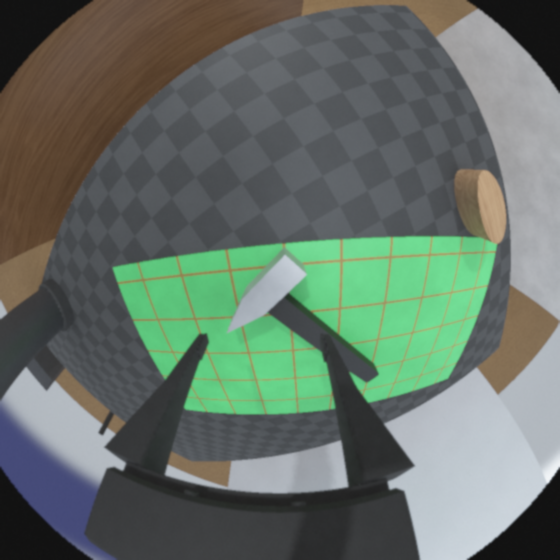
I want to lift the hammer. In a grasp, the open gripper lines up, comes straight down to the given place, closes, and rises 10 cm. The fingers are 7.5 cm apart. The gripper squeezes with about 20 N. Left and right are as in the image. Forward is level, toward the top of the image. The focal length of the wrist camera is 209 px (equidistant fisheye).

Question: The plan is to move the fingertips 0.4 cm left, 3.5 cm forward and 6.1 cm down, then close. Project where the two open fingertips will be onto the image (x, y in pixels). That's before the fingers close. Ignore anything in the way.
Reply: (219, 259) and (306, 258)

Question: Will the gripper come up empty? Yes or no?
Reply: Yes
